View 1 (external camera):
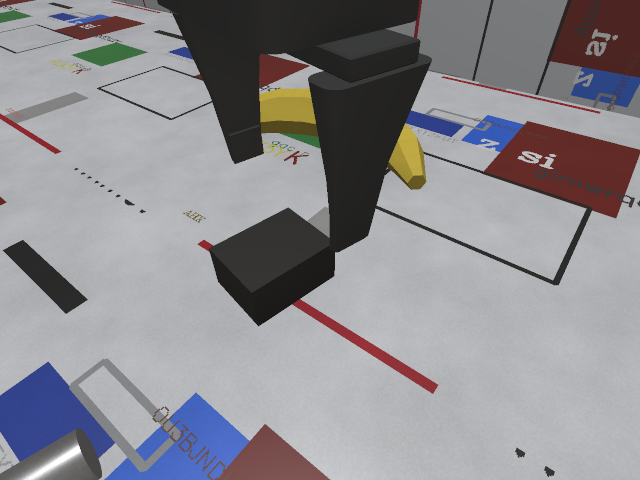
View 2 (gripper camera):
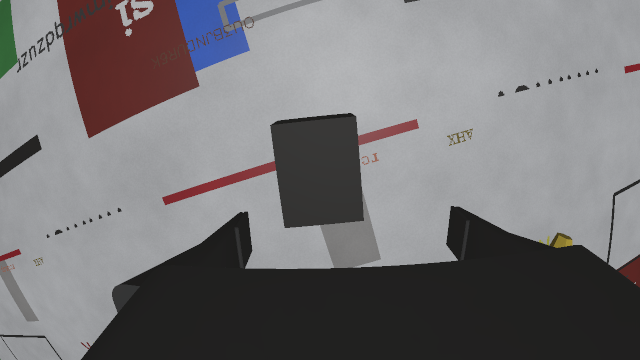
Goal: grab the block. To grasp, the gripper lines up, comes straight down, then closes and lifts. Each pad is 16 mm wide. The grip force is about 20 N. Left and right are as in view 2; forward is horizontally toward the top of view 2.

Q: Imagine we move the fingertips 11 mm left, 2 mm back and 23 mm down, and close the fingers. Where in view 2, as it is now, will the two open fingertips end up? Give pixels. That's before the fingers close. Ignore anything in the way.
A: (237, 214) and (407, 210)

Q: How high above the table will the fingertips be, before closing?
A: 9 mm

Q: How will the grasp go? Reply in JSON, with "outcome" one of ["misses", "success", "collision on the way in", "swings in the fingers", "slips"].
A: {"outcome": "success"}
